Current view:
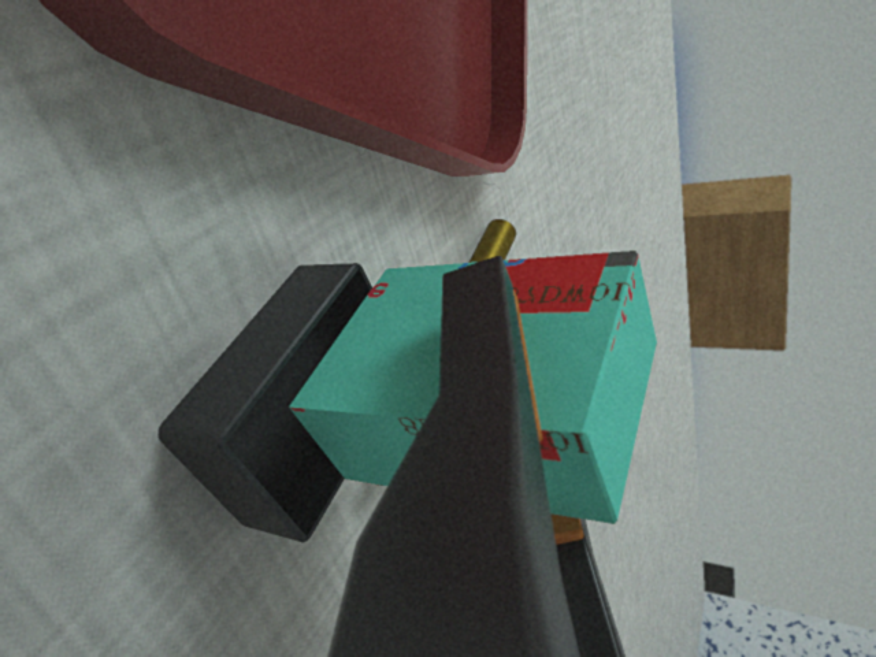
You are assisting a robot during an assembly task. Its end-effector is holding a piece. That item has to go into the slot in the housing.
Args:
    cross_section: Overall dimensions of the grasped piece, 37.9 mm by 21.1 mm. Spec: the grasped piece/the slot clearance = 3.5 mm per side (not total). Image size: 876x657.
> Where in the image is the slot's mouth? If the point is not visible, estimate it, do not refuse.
[334, 396]

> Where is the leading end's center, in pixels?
[365, 368]

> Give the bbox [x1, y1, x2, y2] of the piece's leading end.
[289, 271, 421, 475]

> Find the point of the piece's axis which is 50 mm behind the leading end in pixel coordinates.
[615, 378]

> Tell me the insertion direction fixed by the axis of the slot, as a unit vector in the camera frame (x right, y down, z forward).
[-0.86, -0.03, 0.50]

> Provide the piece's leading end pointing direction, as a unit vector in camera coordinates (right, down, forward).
[-0.85, 0.01, 0.53]

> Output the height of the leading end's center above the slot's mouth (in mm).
3.2 mm

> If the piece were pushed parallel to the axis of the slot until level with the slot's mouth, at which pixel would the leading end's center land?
[352, 367]

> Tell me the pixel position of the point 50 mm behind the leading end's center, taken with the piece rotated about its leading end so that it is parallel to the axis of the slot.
[617, 388]

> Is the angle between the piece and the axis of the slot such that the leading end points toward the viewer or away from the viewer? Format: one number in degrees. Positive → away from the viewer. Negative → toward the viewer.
2

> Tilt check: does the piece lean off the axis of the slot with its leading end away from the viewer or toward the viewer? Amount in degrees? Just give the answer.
Away, 2°

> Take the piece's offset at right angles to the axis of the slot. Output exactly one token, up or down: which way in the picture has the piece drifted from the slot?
up

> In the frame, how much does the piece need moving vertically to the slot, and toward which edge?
5.9 mm, toward the bottom edge

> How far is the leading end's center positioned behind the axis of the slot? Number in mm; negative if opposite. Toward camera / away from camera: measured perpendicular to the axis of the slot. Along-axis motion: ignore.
4.7

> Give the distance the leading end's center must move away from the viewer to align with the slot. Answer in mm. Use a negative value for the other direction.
-4.7

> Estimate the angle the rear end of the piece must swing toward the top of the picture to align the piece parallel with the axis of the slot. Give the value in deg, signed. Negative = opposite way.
-2

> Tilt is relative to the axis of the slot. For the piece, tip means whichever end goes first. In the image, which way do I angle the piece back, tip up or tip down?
Tip up

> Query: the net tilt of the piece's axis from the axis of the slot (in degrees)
3°
